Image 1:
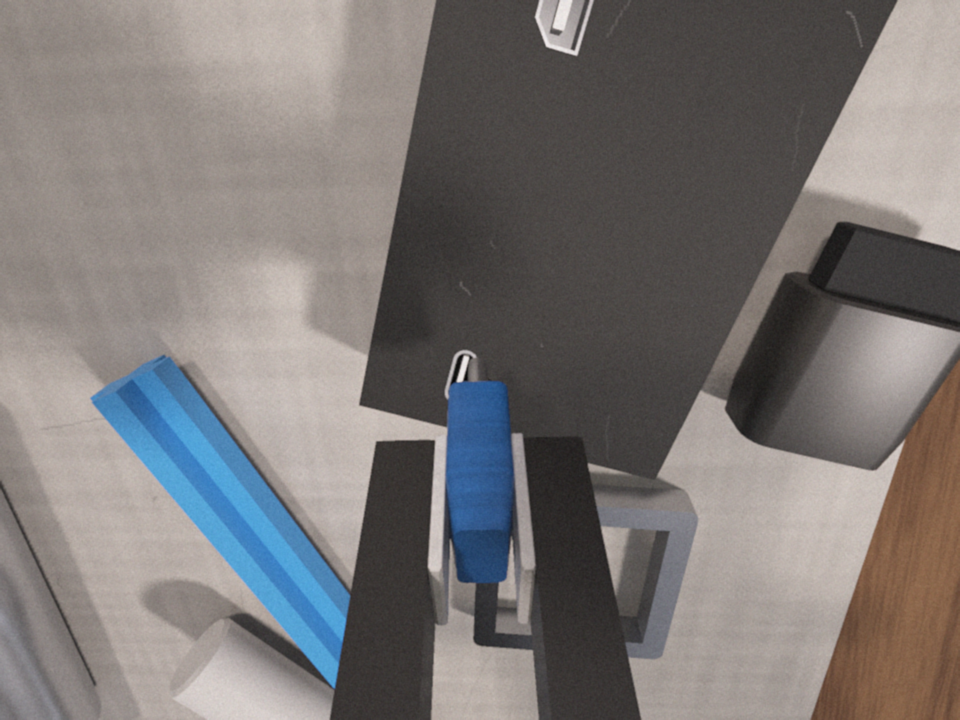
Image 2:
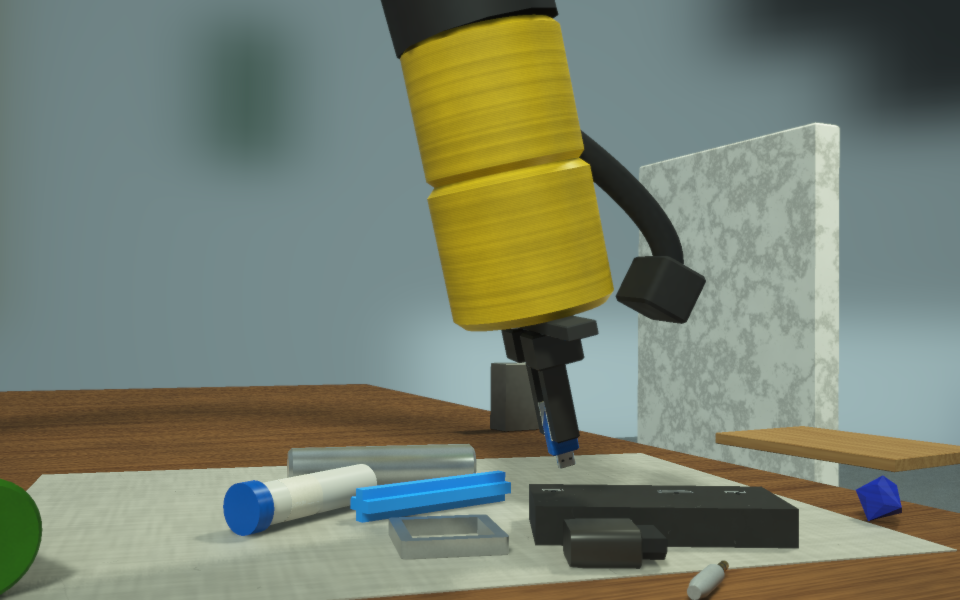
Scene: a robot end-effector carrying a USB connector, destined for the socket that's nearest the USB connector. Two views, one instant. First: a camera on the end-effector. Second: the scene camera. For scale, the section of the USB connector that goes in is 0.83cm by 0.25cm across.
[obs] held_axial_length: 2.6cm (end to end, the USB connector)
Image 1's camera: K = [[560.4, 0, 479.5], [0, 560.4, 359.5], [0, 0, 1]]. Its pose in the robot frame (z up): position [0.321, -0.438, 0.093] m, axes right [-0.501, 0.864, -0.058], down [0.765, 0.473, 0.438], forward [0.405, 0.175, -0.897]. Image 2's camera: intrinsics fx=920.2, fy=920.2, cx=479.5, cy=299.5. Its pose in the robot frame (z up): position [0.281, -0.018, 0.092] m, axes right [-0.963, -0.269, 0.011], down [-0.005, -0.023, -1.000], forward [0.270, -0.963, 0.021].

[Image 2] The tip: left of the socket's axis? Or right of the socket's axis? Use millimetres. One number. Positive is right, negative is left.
+6.3
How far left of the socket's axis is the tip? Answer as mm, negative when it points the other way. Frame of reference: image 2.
-6.3
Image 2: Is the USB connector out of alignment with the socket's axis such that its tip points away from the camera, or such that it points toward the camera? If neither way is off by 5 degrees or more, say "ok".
away
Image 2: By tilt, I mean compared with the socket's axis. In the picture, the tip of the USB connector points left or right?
right
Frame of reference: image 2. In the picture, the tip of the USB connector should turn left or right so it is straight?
left
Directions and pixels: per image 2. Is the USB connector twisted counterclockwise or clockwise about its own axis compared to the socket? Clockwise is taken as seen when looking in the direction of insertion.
counterclockwise
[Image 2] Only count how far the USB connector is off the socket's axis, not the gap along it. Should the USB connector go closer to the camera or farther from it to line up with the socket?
Farther
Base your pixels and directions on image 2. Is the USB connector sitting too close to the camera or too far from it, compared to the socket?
Too close
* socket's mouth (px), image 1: (461, 377)
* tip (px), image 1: (477, 379)
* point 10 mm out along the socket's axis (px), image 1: (454, 410)
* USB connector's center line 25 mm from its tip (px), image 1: (481, 546)
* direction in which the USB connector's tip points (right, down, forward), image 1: [-0.02, -0.64, 0.77]
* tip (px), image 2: (567, 466)
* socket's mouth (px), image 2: (552, 490)
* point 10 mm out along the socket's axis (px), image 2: (552, 467)
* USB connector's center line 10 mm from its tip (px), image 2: (562, 444)
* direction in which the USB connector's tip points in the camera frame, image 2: [0.20, 0.97, 0.11]
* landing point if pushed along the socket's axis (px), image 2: (566, 490)
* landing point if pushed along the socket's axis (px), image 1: (482, 345)
